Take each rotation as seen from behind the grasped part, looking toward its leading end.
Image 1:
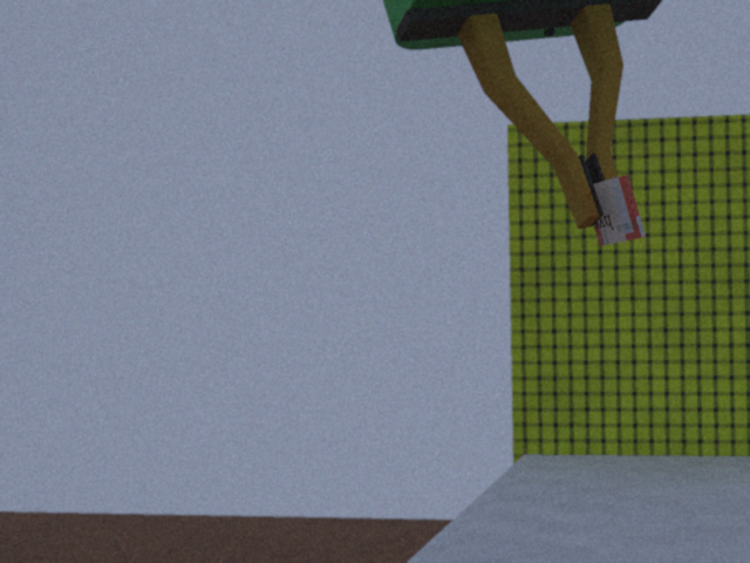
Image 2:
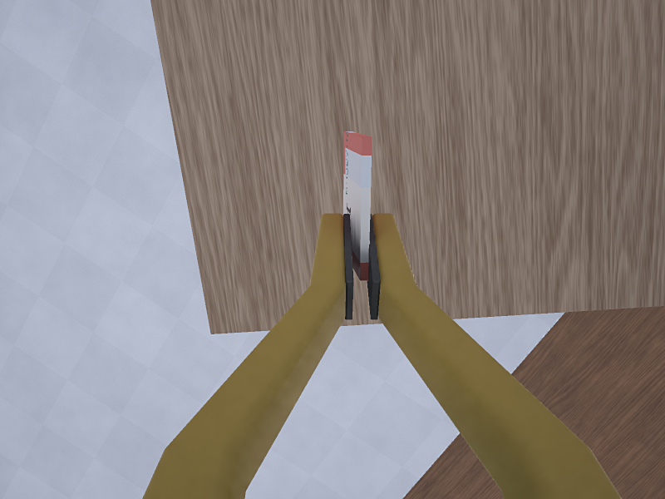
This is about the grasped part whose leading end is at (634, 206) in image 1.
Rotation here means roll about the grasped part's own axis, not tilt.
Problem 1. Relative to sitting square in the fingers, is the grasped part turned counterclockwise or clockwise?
clockwise
